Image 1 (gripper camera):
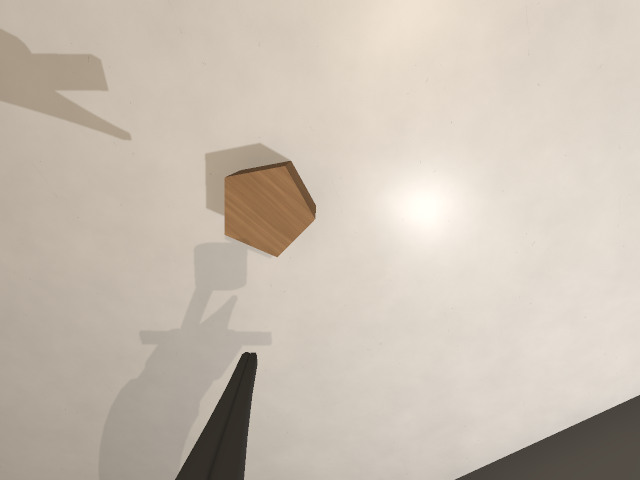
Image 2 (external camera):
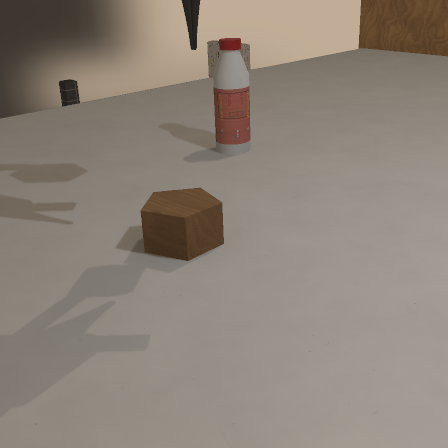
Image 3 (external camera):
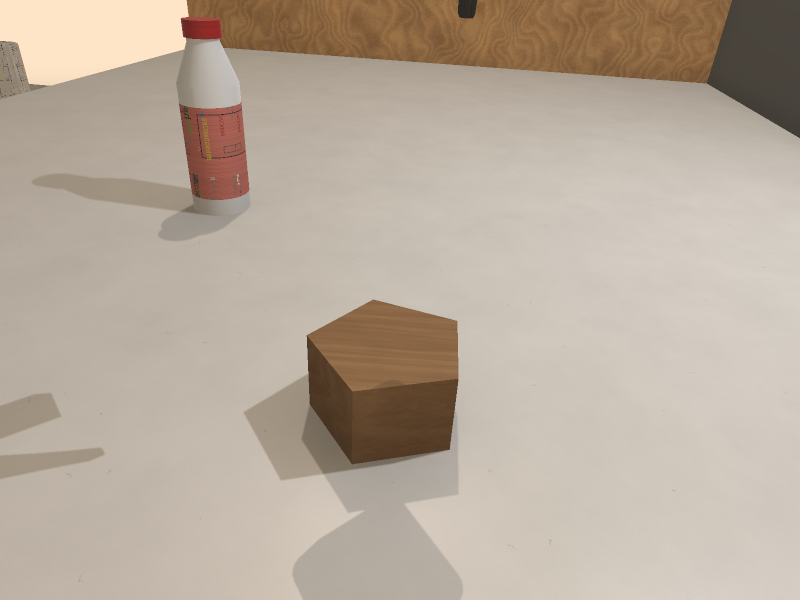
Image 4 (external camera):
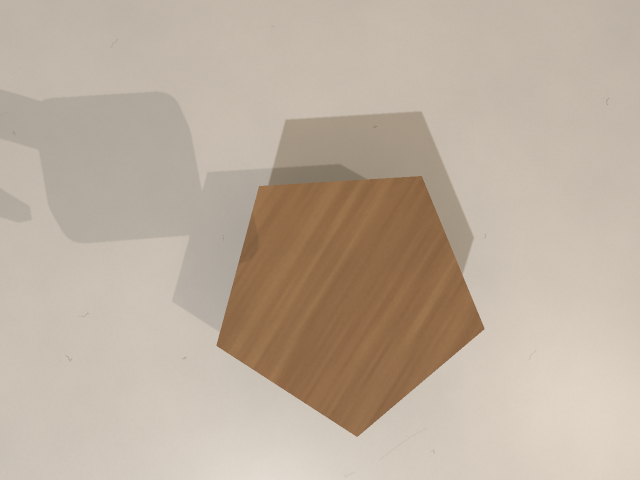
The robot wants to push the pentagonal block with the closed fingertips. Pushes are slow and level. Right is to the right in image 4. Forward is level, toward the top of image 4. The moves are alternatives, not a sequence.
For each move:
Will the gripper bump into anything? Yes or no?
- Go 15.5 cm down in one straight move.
Yes
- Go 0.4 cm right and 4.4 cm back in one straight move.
No
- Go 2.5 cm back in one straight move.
No
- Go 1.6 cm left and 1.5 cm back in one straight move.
No
